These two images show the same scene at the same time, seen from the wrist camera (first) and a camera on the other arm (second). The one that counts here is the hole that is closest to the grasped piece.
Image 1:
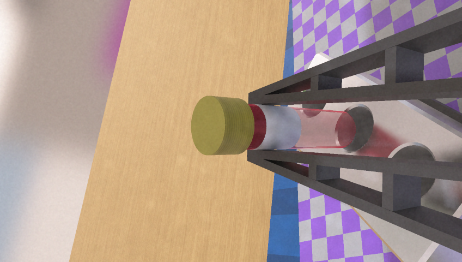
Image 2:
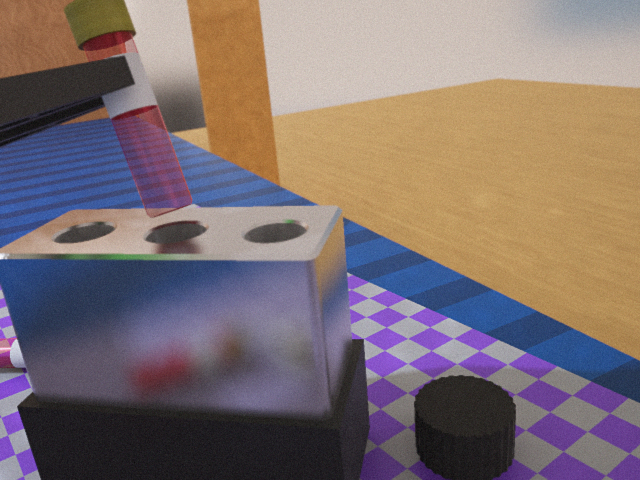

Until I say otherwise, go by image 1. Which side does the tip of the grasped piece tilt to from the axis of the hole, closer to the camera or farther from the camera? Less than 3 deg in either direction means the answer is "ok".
farther
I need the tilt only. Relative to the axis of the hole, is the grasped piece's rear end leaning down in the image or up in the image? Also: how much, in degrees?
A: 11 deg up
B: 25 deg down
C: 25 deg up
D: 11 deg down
D
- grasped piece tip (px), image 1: (341, 129)
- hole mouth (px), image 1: (353, 128)
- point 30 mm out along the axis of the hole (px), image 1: (285, 102)
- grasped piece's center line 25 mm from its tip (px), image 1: (290, 128)
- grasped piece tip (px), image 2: (171, 210)
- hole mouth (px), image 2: (175, 231)
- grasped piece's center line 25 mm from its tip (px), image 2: (137, 121)
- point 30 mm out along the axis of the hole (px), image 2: (155, 119)
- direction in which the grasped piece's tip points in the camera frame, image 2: [0.31, 0.94, 0.17]
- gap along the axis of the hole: 5.3 mm
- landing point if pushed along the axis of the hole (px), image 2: (174, 229)
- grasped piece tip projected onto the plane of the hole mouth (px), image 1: (352, 133)
